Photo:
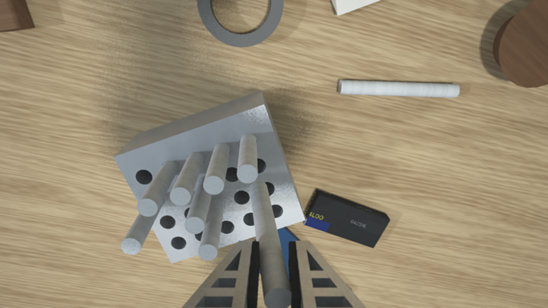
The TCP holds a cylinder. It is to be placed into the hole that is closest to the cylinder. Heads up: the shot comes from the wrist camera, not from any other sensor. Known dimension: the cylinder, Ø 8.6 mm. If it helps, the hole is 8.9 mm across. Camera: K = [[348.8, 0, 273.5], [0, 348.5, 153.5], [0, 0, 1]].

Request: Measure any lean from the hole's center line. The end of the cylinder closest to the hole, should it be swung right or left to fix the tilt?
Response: It should be swung right.

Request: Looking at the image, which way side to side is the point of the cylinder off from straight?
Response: Left

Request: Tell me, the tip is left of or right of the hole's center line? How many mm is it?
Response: left, 0.1 mm

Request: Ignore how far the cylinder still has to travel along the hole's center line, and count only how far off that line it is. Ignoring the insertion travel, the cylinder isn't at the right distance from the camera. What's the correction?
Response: Bring it closer to the camera.

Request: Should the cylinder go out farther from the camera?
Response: No

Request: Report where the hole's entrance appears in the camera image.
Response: (257, 166)

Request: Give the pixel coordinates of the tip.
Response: (258, 188)

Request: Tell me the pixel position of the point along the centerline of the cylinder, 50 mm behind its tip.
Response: (269, 250)

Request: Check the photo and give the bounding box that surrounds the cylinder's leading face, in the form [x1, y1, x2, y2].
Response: [249, 180, 267, 196]

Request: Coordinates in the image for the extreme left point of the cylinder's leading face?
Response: (249, 189)

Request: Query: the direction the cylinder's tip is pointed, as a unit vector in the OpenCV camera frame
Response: [-0.12, -0.35, 0.93]

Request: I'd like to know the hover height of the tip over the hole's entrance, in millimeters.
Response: 21.0 mm

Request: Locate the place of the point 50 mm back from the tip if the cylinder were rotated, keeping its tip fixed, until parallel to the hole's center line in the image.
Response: (260, 250)

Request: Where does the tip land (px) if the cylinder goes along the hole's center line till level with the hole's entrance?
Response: (257, 171)

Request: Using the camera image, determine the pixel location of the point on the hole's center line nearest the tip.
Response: (258, 182)
